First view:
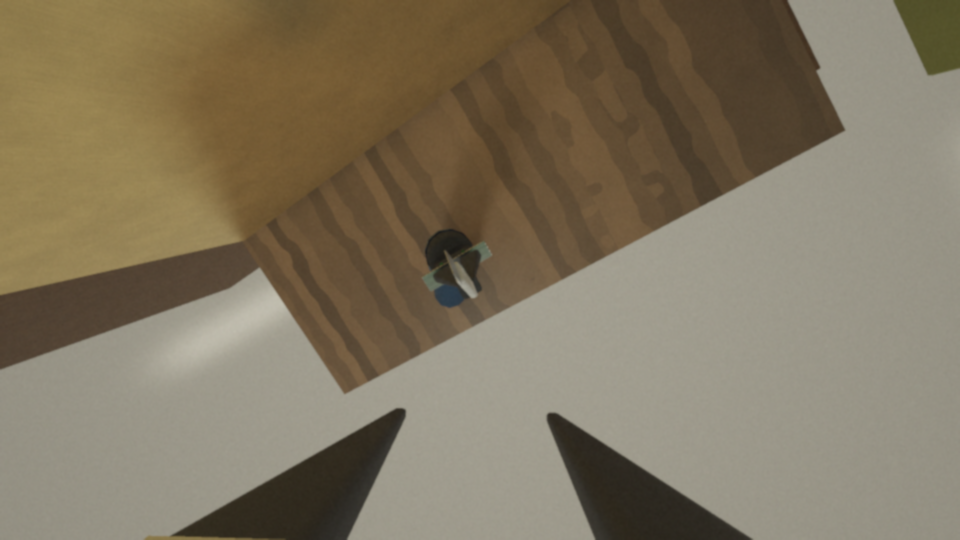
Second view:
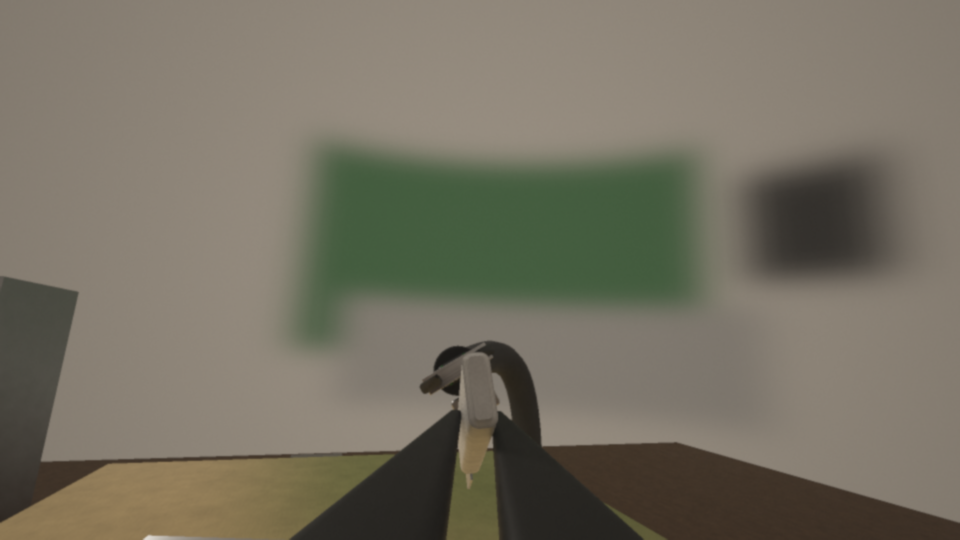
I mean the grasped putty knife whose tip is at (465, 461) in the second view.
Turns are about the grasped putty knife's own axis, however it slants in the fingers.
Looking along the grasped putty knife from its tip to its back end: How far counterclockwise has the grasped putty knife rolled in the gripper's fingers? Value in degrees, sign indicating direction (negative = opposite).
-9
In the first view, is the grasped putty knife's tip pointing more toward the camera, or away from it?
toward
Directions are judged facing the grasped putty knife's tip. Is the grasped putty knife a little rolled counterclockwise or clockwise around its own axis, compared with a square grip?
clockwise
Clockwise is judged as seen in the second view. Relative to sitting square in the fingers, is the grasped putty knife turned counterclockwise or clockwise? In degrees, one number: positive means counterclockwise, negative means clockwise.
9
